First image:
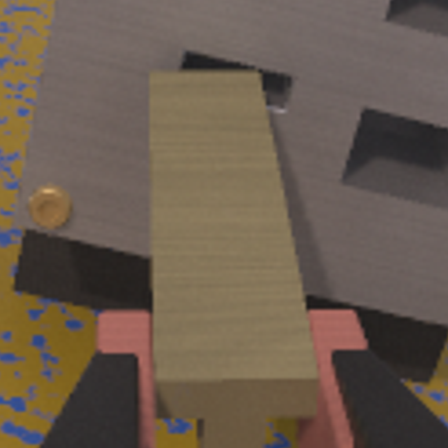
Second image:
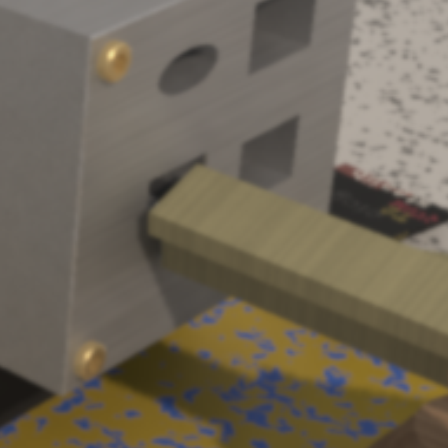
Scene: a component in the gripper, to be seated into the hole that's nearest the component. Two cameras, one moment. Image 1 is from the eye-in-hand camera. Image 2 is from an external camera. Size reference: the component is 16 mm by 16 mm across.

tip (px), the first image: (203, 119)
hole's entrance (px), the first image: (226, 115)
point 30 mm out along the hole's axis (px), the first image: (220, 202)
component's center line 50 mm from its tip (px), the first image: (222, 319)
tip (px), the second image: (171, 222)
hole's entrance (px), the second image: (174, 209)
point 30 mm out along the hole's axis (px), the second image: (323, 269)
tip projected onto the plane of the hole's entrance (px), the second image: (163, 219)
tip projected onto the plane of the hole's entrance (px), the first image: (203, 114)
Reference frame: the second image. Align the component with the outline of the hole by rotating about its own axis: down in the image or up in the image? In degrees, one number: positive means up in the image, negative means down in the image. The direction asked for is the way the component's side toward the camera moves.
12.3
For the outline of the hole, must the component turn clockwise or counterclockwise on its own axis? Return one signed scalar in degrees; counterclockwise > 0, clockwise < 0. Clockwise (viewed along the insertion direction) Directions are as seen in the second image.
-12.3
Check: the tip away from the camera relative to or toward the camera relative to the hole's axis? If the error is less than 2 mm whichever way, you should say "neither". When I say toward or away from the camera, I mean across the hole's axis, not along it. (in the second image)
toward
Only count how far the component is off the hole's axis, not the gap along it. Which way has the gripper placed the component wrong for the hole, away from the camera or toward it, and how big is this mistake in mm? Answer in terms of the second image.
Toward the camera, 2 mm.
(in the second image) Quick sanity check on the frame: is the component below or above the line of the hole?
Below
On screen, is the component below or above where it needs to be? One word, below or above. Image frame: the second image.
below
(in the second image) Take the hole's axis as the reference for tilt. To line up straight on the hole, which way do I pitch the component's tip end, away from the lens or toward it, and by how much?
Away from the lens, 7.3°
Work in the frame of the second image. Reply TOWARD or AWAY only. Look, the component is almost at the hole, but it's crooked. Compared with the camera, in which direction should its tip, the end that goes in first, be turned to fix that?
AWAY
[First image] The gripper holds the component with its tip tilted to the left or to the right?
The tip is tilted to the left.
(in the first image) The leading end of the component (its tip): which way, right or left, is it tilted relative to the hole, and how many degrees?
Left, 5.5°
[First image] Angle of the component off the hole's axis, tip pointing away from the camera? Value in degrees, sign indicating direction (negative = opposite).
-4.9
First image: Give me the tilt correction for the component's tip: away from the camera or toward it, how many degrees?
Away from the camera, 4.9°
